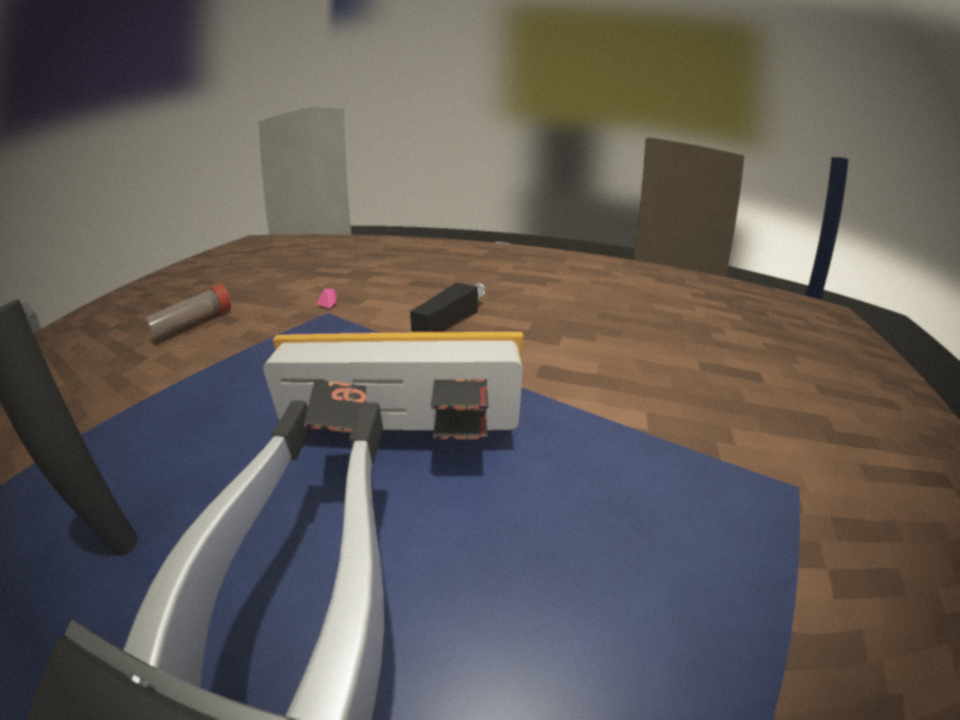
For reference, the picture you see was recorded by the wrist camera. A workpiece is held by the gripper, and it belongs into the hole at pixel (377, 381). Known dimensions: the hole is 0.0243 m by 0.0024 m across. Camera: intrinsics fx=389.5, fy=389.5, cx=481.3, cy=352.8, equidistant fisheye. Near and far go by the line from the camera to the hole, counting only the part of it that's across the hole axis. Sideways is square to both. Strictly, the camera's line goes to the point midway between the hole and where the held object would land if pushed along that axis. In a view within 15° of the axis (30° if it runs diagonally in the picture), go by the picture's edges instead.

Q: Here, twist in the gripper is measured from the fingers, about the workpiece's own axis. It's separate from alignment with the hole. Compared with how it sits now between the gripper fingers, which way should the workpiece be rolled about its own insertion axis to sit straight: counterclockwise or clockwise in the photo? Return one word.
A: counterclockwise

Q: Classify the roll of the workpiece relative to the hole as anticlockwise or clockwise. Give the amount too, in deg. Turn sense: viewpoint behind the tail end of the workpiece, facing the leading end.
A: 15° clockwise

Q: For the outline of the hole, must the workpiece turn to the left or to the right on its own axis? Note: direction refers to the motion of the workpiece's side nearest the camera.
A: left

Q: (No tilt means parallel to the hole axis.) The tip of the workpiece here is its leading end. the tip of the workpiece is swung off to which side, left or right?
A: left

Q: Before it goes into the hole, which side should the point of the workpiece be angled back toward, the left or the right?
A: It should be angled back toward the right.

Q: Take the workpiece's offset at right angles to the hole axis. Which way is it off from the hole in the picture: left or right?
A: Left
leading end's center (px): [340, 384]
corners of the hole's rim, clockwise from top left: [352, 379], [402, 379], [403, 384], [353, 383]
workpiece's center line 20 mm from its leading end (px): [336, 410]
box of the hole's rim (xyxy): [352, 379, 403, 384]
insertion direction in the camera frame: [-0.03, -0.48, 0.88]
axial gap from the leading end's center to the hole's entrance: 7.6 mm
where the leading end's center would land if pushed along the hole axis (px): [344, 375]
